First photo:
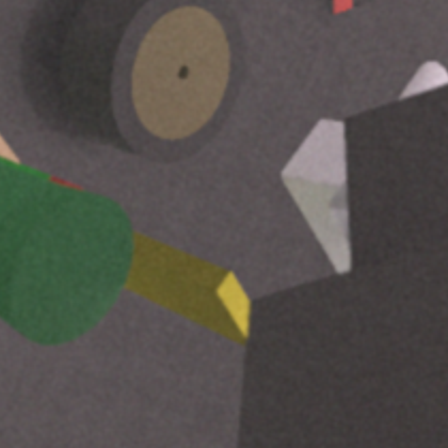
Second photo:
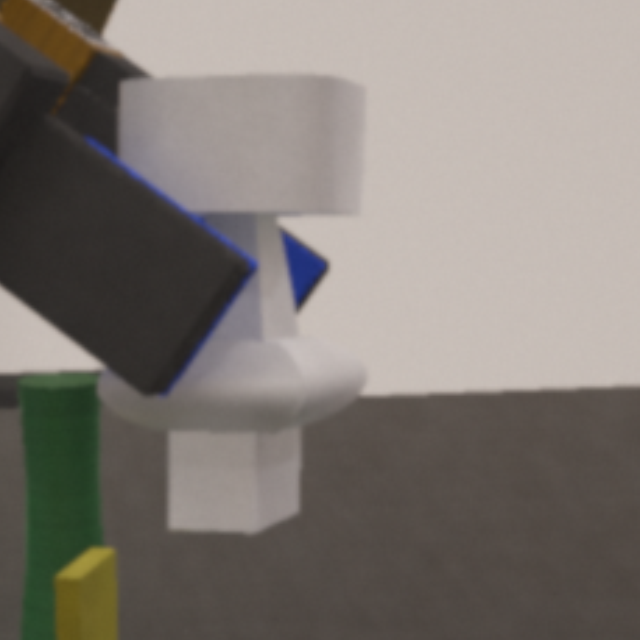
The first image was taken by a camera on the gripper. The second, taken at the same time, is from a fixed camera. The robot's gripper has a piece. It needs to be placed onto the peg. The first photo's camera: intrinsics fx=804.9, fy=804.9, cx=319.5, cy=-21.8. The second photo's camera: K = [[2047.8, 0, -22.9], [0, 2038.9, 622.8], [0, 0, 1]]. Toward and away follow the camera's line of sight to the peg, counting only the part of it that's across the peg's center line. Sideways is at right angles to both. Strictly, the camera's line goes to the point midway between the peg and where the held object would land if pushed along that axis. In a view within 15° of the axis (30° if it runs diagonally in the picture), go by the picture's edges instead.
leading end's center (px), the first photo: (331, 199)
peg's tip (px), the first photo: (243, 312)
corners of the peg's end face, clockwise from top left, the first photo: (230, 271), (267, 331), (254, 351), (216, 291)
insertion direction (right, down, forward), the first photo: [-0.80, -0.09, 0.59]
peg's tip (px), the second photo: (86, 562)
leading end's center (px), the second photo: (234, 521)
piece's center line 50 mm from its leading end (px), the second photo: (242, 185)
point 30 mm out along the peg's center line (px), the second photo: (81, 370)
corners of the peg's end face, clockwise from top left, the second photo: (54, 577), (92, 547), (116, 549), (79, 578)
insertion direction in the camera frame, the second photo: [0.04, 0.96, 0.29]
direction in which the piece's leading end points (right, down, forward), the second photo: [0.00, 0.98, 0.17]
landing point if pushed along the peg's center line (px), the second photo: (234, 562)
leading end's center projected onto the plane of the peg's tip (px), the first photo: (302, 190)

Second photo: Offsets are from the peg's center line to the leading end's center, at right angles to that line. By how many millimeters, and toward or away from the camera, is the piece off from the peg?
1.3 mm toward the camera.

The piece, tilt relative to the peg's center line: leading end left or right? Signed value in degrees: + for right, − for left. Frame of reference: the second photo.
-2

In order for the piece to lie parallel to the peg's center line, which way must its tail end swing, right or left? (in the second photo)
left

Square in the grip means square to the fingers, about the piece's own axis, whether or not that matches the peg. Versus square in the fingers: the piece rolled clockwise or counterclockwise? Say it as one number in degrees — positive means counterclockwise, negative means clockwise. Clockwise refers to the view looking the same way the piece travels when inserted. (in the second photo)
-1

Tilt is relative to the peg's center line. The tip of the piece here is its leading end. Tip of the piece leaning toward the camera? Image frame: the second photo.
Yes

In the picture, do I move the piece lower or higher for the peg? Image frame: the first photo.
Move it lower in the picture.

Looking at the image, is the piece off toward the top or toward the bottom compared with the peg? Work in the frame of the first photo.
It's off toward the top of the image.

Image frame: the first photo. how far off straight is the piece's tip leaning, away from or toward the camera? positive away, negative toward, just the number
+7°

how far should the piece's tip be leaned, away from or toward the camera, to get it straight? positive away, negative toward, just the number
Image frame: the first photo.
-7°
